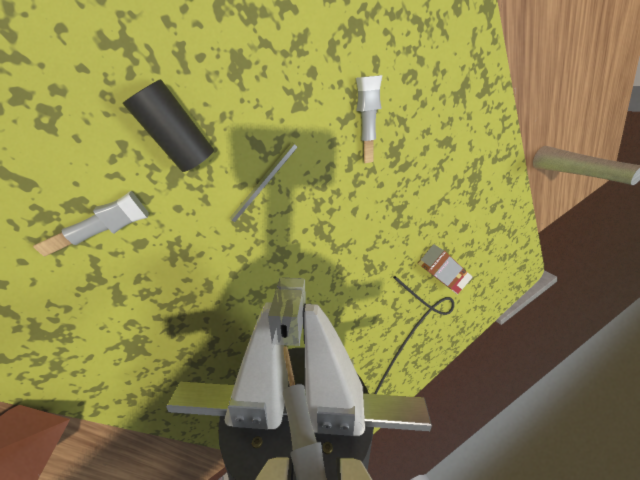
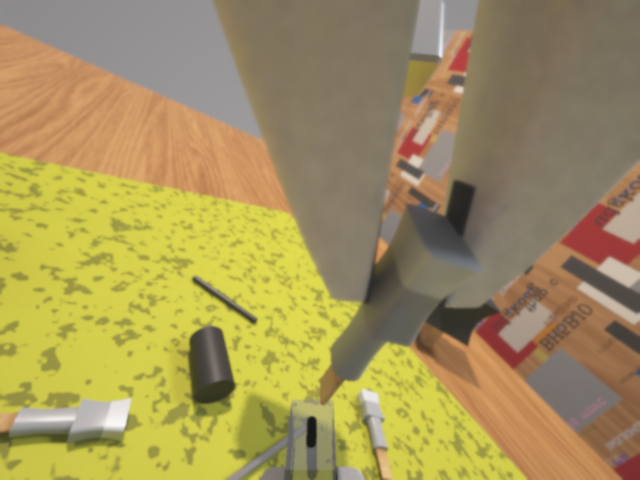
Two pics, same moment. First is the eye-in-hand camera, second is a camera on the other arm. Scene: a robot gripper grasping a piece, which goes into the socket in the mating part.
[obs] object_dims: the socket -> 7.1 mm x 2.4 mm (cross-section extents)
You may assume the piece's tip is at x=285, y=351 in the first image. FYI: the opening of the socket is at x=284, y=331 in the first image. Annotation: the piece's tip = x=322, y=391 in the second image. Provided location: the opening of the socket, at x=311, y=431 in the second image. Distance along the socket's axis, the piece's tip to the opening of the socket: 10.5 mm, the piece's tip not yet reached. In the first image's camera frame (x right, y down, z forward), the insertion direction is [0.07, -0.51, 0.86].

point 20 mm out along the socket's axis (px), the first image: x=272, y=381
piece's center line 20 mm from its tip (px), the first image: x=298, y=415
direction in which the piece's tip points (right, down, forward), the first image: [-0.27, -0.62, 0.74]
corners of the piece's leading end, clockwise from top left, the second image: x=320, y=377, x=326, y=378, x=325, y=406, x=319, y=405
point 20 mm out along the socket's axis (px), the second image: x=310, y=371
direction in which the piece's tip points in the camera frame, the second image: [-0.34, 0.76, 0.56]
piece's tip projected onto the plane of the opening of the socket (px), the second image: x=322, y=420
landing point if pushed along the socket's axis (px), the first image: x=290, y=327

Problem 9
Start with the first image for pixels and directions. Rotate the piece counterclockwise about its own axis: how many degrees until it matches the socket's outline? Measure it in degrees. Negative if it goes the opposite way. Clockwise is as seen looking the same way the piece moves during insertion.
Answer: 0.0

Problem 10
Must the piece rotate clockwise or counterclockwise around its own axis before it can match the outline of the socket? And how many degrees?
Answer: 0.0°

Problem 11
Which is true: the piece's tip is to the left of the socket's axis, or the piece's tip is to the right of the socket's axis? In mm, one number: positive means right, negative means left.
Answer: 2.0

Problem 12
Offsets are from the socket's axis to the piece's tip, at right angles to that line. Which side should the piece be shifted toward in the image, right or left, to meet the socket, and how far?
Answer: Left, 2.0 mm

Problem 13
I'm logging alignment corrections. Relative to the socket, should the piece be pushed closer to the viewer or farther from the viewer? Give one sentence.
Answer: It should be pushed farther from the viewer.

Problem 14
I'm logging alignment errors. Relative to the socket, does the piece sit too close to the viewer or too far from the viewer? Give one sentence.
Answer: It sits too close to the viewer.

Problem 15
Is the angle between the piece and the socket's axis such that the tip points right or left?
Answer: left

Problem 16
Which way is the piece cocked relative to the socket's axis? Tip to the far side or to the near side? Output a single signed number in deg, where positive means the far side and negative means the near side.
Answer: -5.0

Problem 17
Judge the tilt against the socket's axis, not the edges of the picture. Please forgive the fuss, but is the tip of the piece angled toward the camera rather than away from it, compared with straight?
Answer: Yes

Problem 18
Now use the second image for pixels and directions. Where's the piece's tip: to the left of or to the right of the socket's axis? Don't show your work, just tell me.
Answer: right

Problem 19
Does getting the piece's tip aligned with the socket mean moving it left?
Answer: yes
